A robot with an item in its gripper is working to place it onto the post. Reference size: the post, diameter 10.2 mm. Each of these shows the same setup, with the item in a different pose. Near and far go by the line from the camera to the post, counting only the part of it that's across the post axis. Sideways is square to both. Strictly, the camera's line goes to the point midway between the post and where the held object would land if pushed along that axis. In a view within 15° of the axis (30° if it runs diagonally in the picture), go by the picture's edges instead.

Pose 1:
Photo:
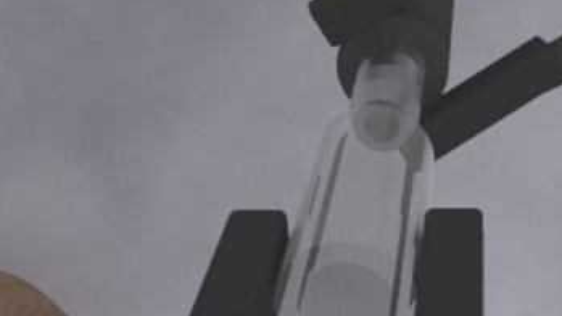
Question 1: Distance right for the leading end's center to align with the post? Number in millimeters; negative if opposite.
0
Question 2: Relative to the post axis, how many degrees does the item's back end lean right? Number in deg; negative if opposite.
0
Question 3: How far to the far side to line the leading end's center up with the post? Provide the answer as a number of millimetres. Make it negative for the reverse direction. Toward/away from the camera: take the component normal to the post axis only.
0
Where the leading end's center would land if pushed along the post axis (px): [381, 126]

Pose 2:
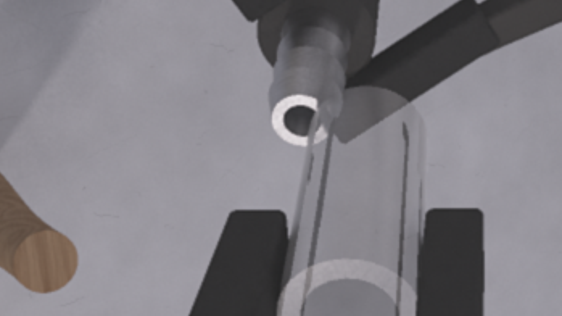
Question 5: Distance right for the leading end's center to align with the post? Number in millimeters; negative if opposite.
-9
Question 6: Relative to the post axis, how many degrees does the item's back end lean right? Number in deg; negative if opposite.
0
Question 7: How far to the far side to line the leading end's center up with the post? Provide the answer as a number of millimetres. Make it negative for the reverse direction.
2
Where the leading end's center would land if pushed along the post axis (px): [370, 120]

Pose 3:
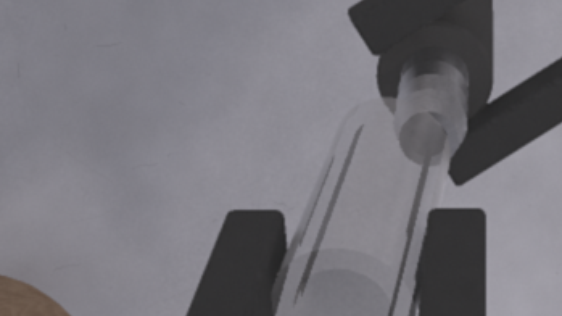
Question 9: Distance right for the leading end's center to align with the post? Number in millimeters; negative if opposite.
5
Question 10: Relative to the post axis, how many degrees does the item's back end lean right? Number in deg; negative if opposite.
-4
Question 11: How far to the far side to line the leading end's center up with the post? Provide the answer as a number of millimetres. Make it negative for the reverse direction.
-1
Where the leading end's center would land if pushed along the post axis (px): [393, 142]

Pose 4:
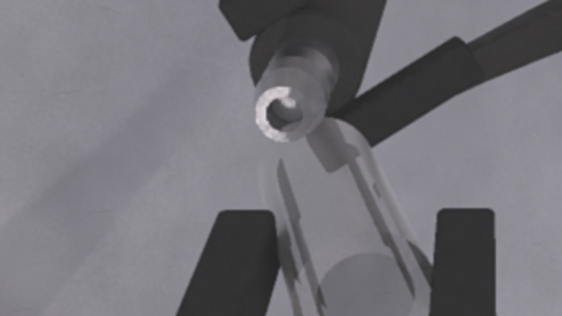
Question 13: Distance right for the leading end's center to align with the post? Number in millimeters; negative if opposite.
-7
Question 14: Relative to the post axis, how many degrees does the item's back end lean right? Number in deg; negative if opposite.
14
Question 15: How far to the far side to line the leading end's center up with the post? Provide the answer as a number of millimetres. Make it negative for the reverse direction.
-3
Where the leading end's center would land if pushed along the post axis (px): [324, 150]

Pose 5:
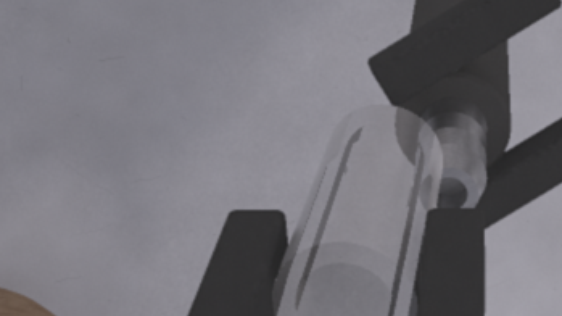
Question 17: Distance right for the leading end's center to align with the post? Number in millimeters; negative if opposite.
9
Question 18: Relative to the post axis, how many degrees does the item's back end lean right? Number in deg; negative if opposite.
-2
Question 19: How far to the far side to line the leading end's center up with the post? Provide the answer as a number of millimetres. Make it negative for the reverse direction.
4
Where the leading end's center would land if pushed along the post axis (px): [384, 157]

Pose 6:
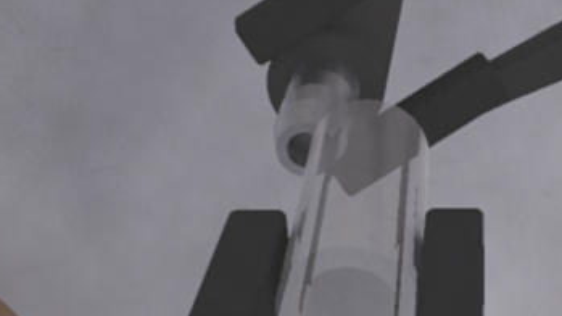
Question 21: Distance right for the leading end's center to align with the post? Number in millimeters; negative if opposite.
-8
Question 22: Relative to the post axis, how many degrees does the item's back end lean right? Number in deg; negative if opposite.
2
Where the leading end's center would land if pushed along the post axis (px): [370, 151]

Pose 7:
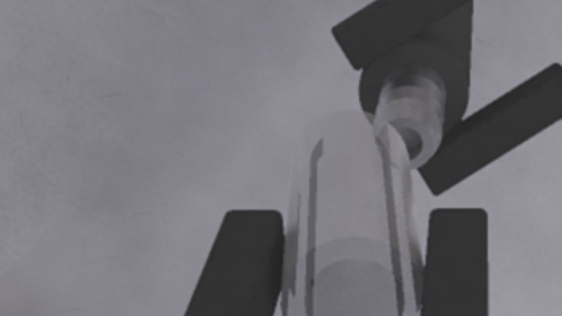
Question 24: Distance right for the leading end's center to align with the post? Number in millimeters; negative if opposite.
7
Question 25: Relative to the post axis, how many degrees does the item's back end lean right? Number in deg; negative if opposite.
7
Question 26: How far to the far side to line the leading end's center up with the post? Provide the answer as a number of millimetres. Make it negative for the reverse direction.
0
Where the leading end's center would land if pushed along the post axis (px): [358, 133]

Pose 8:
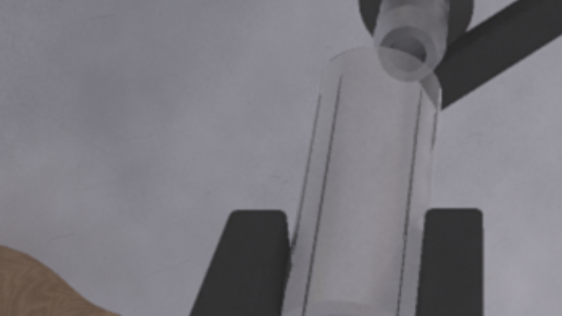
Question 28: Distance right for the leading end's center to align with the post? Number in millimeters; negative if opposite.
3
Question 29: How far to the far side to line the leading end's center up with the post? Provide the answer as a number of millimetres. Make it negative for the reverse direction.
-1
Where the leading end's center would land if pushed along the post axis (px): [387, 55]
